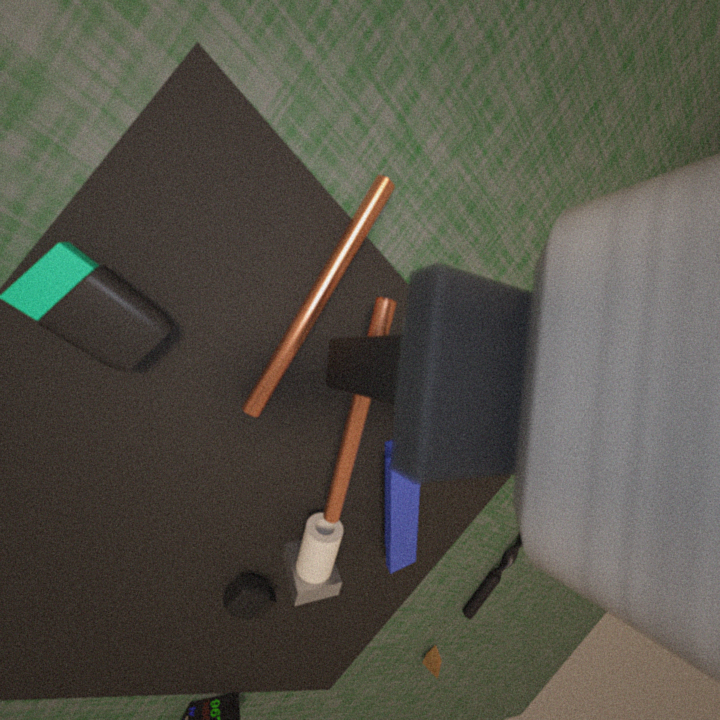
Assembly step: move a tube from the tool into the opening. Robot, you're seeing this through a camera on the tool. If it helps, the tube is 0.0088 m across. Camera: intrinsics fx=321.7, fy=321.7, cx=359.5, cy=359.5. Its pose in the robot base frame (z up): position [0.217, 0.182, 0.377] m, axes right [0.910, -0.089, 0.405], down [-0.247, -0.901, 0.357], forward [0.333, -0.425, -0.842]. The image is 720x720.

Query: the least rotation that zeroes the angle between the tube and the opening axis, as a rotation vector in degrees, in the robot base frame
[0, 0, -2]
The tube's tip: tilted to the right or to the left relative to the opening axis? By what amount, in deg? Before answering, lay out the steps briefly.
Tip at (331, 516)
50 mm back along its center line: (352, 432)
If it were straight, that would be at (355, 432)
The difference has a component of 2.4 px to the left
At about 2.13 px/mm, that's 2.4 / 2.13 = 1.1 mm
Its tail end leans asin(1.1 / 50) = 1° that way, so its tip points to the right
Answer: right, 1°
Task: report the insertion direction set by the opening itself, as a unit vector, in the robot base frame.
[-0.37, -0.93, 0.00]
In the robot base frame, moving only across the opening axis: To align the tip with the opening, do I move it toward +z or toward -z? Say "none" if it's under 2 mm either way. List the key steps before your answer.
Move to the right ≈ -1.6 mm, along [0.79, -0.31, 0.52]
Move further from the camera ≈ 2.3 mm, along [0.49, -0.19, -0.85]
z: -1.6 × 0.52 + 2.3 × -0.85 = -2.8 mm
Answer: -z
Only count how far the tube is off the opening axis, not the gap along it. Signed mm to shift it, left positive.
1.6 mm
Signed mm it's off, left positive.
-1.6 mm
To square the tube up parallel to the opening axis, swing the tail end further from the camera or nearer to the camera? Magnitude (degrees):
further, 1°
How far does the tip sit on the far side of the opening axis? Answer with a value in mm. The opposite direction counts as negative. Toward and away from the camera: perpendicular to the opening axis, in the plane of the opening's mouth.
-2.3
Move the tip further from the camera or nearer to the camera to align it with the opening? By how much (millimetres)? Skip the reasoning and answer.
further, 2.3 mm
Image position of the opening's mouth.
(325, 527)
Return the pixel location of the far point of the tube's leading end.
(333, 510)
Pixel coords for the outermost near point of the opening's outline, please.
(322, 535)
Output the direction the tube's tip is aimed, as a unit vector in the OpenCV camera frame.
[-0.23, 0.93, 0.29]
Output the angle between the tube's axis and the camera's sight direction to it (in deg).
47°
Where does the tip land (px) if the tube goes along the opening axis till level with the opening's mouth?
(327, 531)
